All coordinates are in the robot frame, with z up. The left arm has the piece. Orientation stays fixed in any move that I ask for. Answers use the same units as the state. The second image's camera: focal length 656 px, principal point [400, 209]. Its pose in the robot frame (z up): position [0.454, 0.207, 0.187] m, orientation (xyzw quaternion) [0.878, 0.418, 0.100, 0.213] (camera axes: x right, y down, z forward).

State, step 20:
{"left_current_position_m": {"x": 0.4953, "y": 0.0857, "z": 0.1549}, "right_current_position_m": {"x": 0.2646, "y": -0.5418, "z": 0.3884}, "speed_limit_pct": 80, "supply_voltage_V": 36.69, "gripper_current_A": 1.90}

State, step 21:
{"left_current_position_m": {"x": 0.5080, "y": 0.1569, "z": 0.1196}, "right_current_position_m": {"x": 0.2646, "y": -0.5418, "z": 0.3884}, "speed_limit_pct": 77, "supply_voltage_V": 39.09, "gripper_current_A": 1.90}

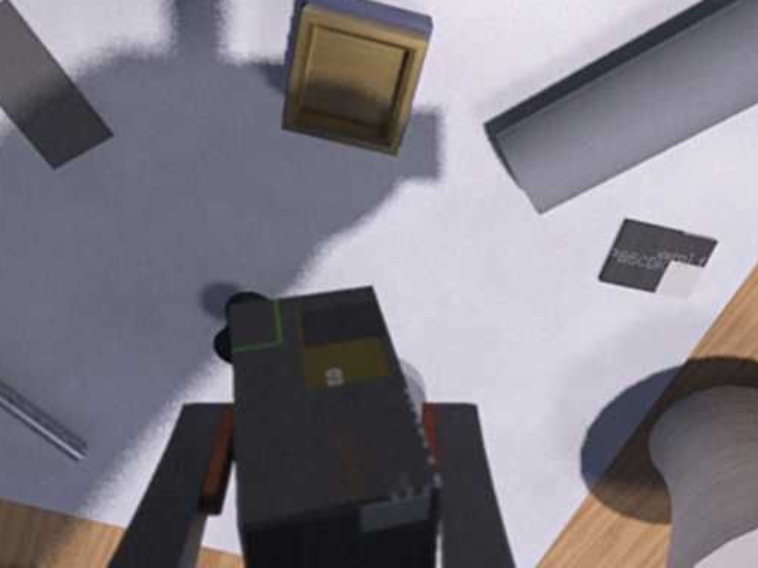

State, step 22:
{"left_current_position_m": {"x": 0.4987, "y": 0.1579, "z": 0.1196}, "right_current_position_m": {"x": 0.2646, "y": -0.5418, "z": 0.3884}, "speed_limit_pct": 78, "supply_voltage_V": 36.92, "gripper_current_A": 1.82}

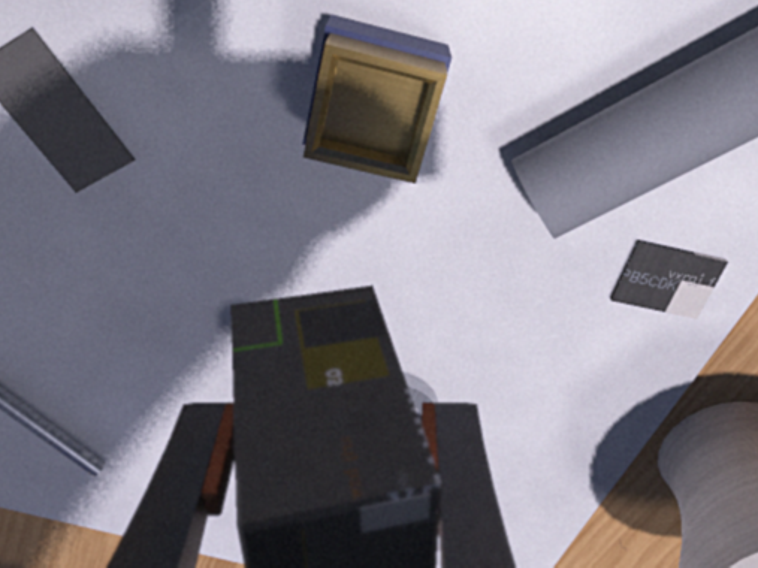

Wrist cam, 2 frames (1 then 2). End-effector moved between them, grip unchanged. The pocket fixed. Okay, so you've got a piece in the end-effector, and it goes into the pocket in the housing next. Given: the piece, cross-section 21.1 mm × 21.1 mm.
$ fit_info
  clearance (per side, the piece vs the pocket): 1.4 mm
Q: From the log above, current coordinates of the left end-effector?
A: {"x": 0.4987, "y": 0.1579, "z": 0.1196}

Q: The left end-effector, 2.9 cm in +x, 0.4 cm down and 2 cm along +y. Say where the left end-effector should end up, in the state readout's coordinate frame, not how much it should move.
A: {"x": 0.5277, "y": 0.1779, "z": 0.1156}
